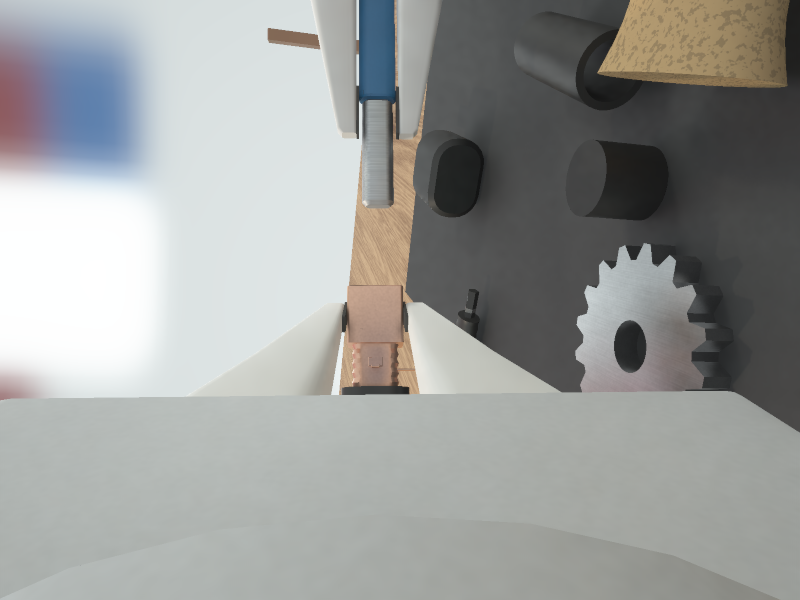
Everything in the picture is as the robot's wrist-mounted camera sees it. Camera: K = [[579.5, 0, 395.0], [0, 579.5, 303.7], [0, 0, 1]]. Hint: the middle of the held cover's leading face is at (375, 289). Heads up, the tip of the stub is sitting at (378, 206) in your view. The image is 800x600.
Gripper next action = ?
Shift the held cover 1.2 mm right and 2.1 mm away from the camera. Then push it straight on.
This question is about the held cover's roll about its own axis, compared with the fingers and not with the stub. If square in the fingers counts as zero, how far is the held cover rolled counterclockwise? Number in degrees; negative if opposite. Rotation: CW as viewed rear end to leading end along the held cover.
0
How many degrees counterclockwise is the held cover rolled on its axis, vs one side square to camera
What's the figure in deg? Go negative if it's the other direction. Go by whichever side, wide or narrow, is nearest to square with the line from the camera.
0
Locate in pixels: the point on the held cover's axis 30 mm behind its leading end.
(375, 382)
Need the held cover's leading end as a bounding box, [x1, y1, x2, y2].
[346, 284, 402, 294]
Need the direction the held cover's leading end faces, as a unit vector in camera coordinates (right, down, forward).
[-0.01, -0.98, 0.22]
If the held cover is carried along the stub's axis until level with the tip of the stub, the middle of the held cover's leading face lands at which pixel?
(374, 204)
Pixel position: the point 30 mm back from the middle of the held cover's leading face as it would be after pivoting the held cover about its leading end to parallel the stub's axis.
(375, 382)
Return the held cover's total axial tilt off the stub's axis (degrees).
0 deg
